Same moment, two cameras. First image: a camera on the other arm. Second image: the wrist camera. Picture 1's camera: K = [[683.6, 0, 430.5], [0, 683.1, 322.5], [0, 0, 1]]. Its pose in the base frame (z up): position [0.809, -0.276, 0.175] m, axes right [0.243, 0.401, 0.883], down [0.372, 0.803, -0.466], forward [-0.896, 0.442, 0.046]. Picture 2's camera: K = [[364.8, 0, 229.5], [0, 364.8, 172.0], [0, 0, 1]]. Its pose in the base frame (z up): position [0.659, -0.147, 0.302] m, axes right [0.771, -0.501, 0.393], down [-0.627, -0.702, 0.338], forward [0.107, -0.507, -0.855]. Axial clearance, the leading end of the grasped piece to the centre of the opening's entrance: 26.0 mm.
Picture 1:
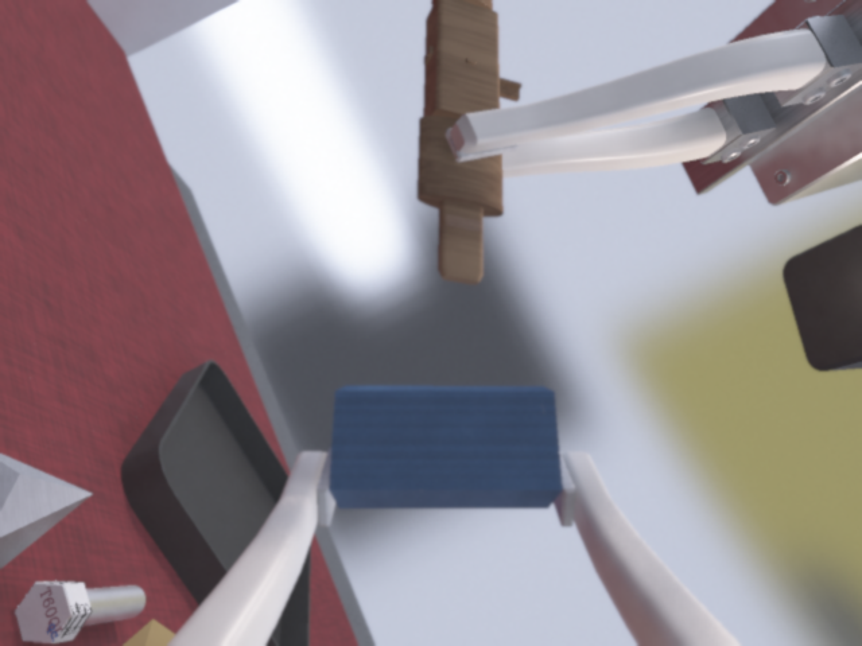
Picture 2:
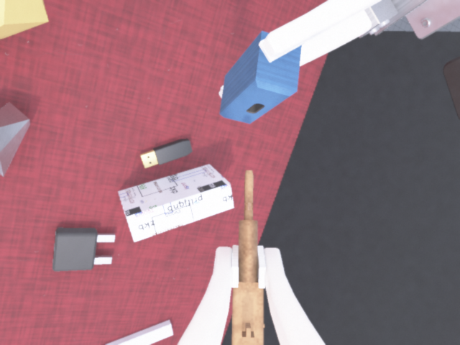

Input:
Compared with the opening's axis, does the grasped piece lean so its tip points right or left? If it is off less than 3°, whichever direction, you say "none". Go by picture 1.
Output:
none

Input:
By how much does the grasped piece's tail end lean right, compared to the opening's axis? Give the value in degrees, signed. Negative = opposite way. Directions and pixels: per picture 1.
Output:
1

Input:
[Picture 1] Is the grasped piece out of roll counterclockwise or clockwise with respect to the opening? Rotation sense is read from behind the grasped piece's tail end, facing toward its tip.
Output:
Counterclockwise

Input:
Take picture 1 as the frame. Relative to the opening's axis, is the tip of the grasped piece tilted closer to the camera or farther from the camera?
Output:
Farther

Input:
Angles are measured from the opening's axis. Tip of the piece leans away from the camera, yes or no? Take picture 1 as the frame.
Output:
Yes

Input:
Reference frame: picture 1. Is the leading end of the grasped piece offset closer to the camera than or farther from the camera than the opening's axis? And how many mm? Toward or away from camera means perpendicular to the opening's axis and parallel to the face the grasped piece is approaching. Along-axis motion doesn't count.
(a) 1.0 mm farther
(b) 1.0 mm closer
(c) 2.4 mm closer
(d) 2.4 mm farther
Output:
a

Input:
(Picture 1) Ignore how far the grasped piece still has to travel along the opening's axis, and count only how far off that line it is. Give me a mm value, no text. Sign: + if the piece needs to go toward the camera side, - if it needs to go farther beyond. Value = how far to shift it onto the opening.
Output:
1.0

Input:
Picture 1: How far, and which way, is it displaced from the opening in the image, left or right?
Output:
3.8 mm right

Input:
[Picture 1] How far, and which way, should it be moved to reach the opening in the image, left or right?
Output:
3.8 mm left
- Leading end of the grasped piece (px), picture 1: (460, 280)
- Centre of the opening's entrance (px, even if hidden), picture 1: (443, 395)
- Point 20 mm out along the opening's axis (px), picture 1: (442, 303)
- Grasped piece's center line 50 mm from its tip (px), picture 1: (461, 85)
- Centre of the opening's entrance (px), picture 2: (255, 108)
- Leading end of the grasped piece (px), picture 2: (248, 172)
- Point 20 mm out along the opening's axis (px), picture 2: (249, 158)
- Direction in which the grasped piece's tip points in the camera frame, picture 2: [0.02, -0.99, 0.17]
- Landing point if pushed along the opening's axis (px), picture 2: (257, 105)
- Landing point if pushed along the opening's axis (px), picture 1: (463, 397)
